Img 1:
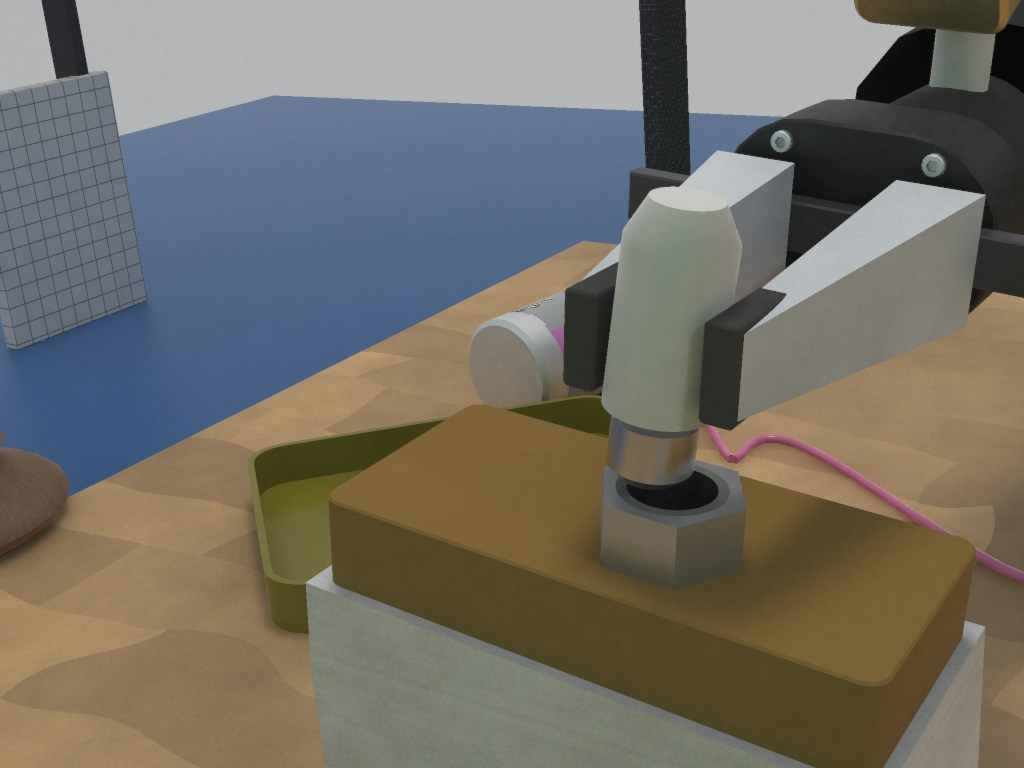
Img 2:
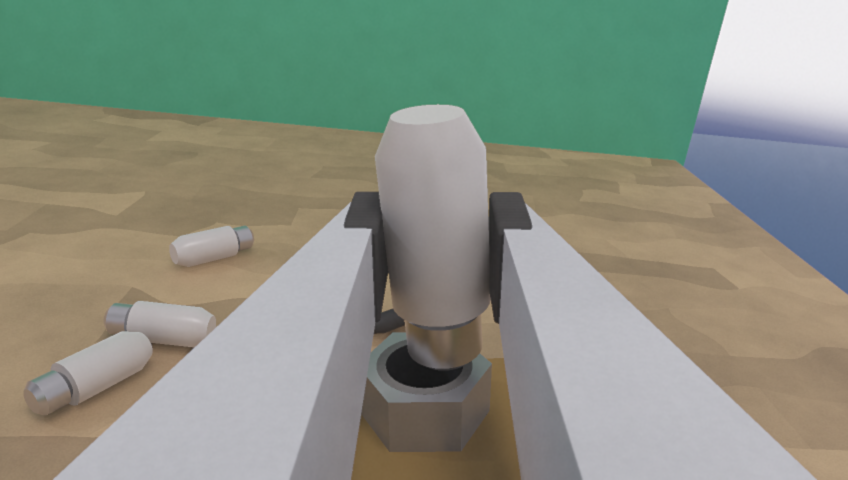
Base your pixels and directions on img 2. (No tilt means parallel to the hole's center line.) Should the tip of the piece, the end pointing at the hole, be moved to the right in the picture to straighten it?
No
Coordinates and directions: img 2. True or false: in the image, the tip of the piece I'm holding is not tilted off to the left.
True
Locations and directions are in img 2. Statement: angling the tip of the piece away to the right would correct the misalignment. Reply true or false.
false
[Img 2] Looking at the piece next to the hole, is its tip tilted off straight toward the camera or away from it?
Its tip is tilted off away from the camera.
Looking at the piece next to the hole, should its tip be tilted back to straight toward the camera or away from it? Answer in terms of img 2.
Its tip should be tilted back toward the camera.
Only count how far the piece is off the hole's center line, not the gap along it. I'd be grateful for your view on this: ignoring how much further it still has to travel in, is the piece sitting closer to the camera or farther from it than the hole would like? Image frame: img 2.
farther
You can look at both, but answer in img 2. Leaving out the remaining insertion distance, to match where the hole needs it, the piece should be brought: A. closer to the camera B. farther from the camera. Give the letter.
A
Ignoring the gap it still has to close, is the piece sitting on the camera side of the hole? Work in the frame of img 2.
No
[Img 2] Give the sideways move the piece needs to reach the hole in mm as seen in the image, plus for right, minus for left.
-4.6 mm
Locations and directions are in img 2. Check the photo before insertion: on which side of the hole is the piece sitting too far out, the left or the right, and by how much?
The right, 4.6 mm
